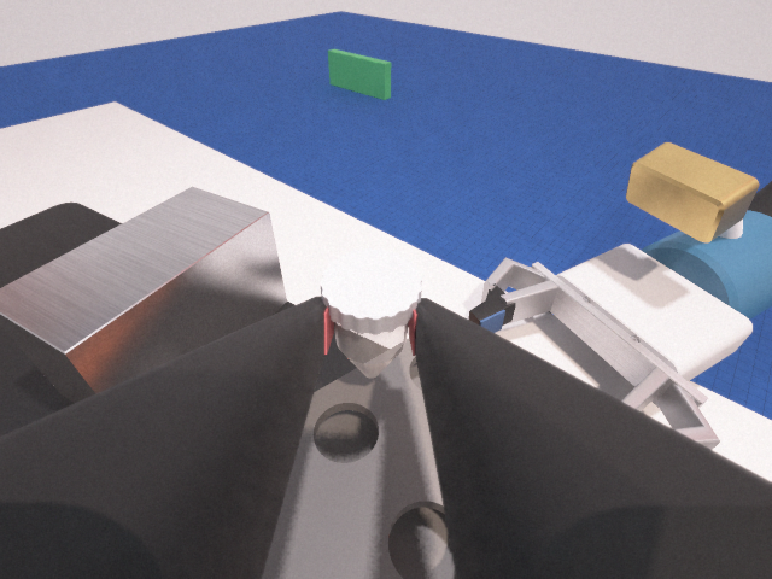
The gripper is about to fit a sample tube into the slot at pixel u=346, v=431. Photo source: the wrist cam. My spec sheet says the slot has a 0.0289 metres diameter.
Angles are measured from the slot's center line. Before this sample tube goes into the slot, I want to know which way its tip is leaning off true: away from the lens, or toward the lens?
Away from the lens
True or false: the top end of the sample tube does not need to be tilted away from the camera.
False
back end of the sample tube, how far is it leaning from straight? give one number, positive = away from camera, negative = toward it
-3°
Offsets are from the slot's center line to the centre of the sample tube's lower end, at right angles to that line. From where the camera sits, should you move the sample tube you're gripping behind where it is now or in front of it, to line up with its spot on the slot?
In front
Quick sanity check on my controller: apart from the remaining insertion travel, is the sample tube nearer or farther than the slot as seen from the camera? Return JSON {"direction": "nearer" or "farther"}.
{"direction": "farther"}
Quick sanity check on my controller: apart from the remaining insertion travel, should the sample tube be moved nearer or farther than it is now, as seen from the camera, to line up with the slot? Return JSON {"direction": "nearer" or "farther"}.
{"direction": "nearer"}
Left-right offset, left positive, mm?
-12 mm
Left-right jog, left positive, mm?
12 mm
